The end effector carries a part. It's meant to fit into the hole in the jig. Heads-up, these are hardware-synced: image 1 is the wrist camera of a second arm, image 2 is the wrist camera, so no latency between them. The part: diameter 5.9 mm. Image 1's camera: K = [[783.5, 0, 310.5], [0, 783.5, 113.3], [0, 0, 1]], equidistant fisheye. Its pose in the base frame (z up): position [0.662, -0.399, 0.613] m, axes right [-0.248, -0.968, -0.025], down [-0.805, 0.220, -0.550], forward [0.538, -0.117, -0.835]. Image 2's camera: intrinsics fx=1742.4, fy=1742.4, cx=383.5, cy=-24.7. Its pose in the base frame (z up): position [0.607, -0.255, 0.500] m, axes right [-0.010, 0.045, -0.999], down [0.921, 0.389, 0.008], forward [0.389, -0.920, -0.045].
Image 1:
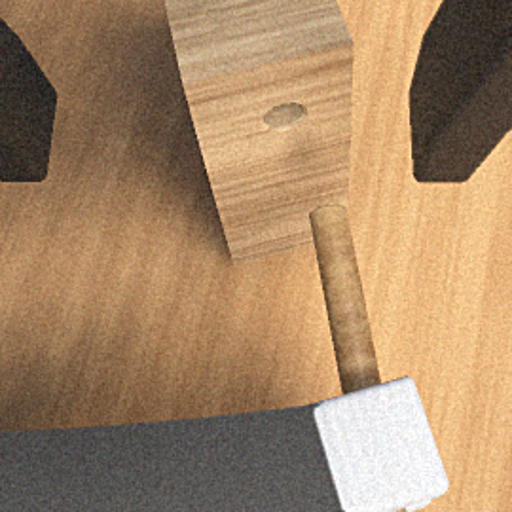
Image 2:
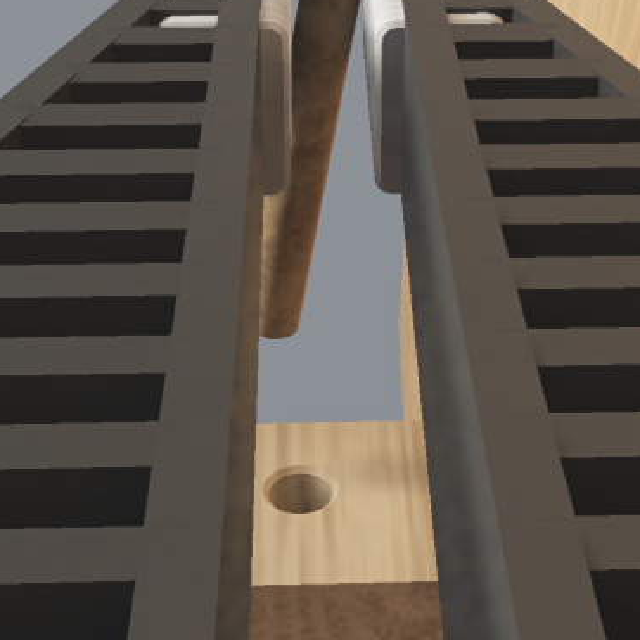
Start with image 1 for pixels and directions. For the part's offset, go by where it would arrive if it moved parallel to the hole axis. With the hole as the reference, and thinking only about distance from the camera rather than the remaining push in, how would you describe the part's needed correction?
Further from the camera
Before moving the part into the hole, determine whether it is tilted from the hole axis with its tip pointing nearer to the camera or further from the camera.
nearer
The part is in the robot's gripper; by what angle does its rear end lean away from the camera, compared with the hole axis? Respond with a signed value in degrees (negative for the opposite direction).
8
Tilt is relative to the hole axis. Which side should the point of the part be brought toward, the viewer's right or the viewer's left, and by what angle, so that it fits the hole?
The viewer's left, 7°
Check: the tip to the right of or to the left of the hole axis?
right
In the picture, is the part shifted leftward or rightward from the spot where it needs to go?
It's shifted rightward.
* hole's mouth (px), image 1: [284, 117]
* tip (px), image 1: [327, 210]
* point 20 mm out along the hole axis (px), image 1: [316, 218]
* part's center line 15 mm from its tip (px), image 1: [345, 303]
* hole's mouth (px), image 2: [300, 489]
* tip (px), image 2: [271, 323]
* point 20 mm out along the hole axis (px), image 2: [298, 334]
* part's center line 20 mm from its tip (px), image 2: [299, 168]
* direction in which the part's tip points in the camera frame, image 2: [-0.17, 0.88, 0.45]
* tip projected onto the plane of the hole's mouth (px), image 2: [274, 479]
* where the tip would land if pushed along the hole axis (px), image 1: [293, 105]
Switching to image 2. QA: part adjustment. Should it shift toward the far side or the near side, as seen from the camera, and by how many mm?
Near side, 1.8 mm
